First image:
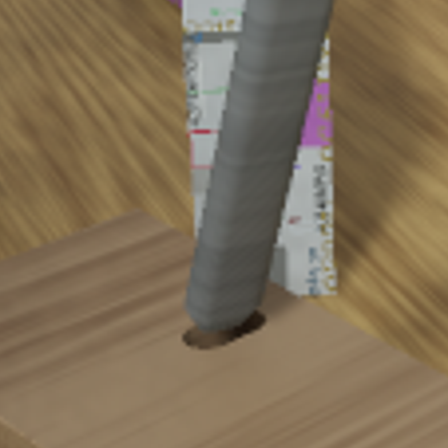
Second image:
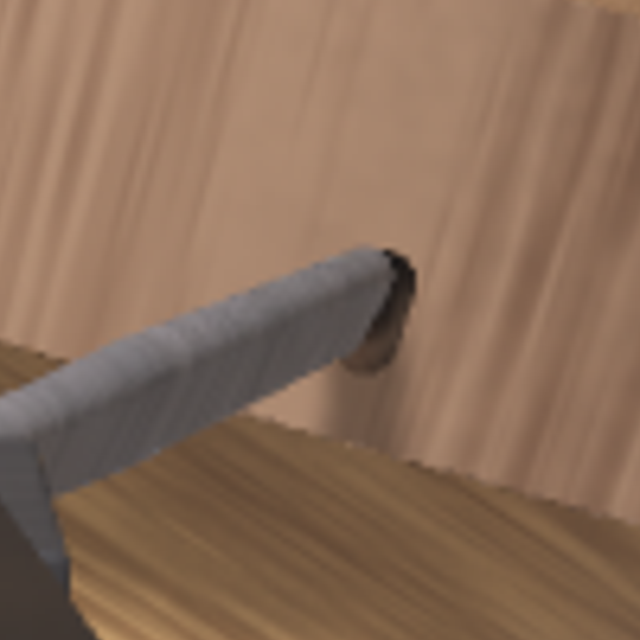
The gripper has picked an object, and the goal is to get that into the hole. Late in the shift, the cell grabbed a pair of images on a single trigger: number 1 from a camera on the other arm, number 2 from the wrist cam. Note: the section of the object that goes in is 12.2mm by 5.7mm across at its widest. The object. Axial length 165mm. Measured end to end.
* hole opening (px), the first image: [224, 328]
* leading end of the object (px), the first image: [219, 321]
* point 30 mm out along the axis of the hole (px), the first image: [213, 147]
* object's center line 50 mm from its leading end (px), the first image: [278, 52]
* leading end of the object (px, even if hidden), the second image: [364, 295]
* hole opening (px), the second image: [373, 312]
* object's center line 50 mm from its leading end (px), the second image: [179, 379]
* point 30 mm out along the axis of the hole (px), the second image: [371, 388]
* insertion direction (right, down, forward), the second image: [0.25, -0.13, 0.96]
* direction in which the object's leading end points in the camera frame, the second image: [0.53, -0.05, 0.85]
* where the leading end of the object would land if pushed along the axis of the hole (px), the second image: [364, 289]
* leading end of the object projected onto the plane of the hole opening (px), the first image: [220, 337]
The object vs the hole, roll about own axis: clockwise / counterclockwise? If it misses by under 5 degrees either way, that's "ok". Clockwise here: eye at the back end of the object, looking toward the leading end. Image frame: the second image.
clockwise
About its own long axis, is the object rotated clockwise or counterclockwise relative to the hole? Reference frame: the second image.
clockwise
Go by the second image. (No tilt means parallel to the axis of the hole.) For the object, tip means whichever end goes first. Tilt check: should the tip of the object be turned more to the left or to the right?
left
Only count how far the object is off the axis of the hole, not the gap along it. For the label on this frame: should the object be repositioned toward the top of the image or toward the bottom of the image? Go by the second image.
Bottom
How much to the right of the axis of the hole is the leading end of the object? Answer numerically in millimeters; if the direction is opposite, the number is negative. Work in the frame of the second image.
-1.0
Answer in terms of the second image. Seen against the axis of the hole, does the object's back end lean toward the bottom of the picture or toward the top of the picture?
up
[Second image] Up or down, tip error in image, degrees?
Down 3.7°
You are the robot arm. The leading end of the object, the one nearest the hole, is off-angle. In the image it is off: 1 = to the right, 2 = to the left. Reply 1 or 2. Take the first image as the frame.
2
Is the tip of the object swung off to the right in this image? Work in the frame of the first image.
No.
